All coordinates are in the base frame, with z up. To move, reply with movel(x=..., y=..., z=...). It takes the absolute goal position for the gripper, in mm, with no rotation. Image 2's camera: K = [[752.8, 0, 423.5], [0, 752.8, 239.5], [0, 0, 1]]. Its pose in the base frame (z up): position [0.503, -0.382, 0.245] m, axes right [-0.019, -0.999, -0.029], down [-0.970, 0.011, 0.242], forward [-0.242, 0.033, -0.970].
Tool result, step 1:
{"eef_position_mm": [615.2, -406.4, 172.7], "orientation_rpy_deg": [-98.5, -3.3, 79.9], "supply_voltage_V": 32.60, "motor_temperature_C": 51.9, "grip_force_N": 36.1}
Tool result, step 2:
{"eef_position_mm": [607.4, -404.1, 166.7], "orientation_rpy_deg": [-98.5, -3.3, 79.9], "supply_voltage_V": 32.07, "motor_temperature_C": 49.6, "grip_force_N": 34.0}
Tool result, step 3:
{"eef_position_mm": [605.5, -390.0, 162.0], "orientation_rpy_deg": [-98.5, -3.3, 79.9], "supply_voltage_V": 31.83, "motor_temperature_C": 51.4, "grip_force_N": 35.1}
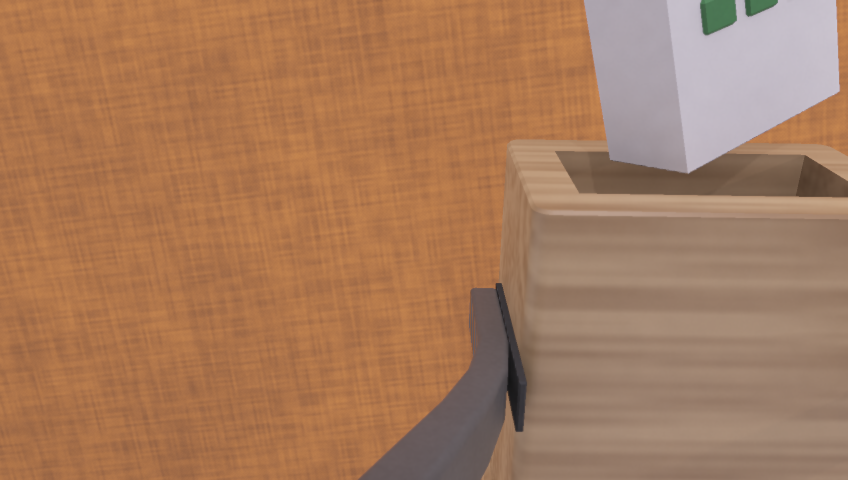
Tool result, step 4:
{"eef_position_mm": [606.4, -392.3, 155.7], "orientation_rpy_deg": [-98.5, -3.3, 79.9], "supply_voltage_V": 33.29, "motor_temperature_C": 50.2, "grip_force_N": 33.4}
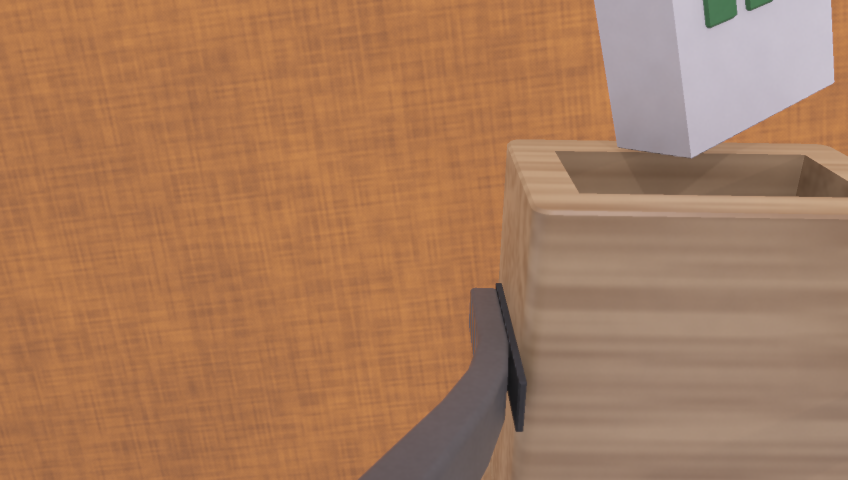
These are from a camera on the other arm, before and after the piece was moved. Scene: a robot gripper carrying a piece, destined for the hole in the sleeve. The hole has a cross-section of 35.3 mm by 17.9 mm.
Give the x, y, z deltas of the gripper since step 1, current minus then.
[-8.8, 14.1, -17.0]
